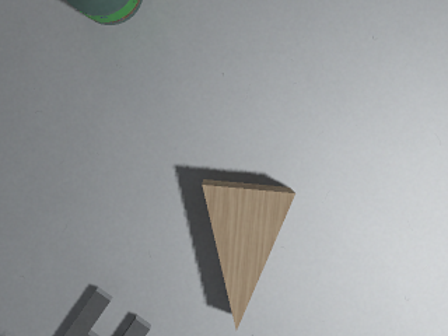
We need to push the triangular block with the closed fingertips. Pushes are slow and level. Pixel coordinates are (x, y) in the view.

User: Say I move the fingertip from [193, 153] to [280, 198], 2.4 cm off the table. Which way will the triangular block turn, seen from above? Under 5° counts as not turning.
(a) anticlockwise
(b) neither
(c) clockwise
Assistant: c

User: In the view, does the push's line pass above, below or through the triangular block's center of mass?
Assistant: Above it

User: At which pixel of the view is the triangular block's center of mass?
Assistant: [243, 231]
